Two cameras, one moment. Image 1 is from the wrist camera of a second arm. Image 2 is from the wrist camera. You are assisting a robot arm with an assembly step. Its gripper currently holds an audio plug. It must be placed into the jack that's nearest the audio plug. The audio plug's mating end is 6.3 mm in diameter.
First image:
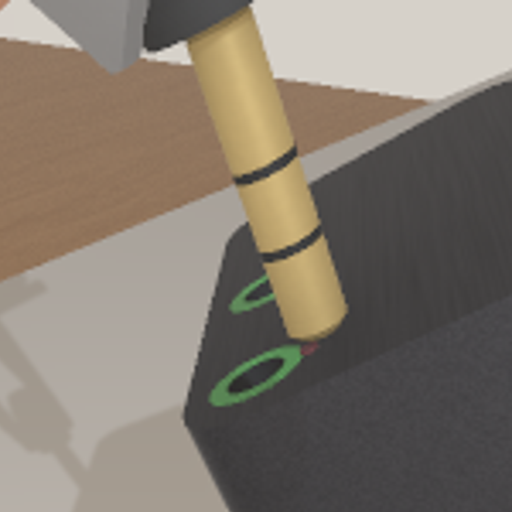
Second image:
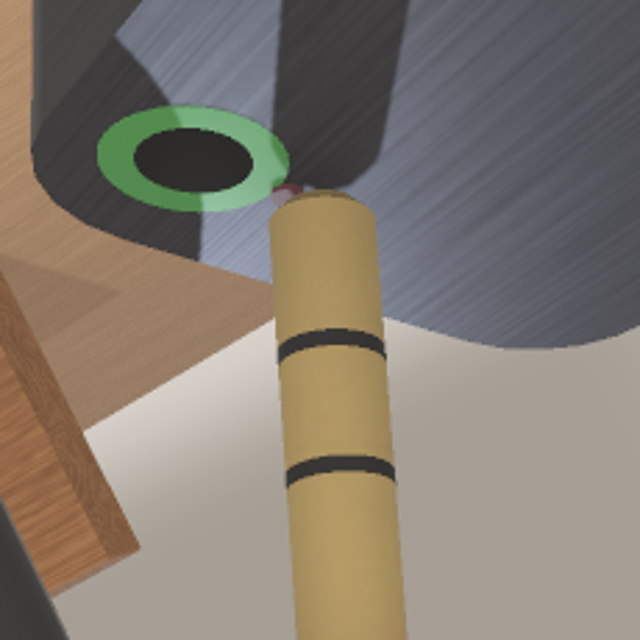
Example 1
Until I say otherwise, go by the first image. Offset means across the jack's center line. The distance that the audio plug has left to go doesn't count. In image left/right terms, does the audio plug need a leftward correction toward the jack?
Yes

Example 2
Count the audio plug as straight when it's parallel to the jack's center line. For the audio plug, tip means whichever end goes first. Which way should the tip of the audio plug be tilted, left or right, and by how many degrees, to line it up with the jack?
Right, 4 degrees

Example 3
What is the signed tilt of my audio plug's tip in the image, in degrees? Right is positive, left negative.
-4°

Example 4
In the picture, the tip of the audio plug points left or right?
left

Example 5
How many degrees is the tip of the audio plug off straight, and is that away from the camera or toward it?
2°, away from the camera

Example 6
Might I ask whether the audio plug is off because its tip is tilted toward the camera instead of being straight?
No
